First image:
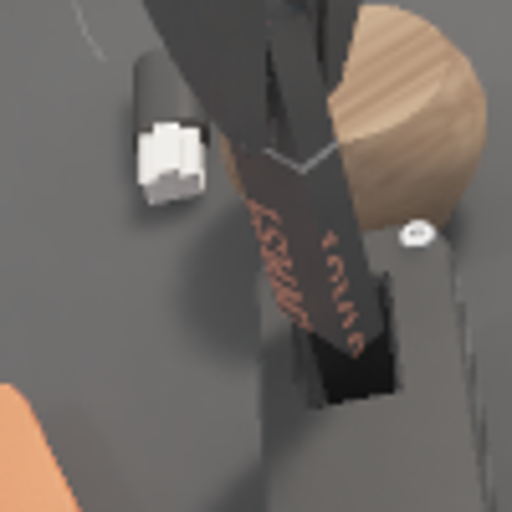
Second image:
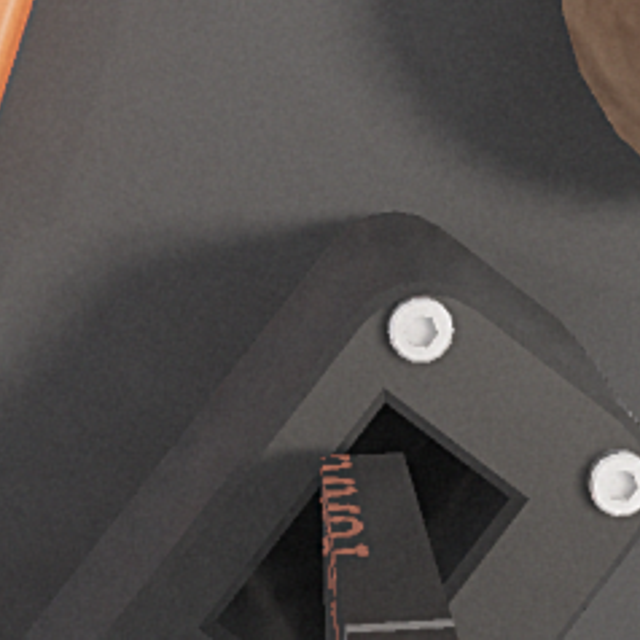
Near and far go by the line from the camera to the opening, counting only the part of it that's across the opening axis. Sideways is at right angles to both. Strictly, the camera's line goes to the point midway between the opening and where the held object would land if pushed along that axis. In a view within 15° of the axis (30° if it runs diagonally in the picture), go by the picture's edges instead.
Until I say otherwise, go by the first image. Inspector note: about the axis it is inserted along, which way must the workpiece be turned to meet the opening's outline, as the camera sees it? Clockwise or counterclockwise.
clockwise
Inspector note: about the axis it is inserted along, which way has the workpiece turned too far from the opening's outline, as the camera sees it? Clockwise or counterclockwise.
counterclockwise
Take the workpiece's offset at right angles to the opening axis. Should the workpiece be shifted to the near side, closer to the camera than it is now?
Yes
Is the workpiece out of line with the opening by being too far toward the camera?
No
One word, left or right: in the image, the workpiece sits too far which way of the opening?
left
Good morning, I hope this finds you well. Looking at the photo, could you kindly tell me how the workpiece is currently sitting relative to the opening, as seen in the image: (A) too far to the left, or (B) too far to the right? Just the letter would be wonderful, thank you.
A
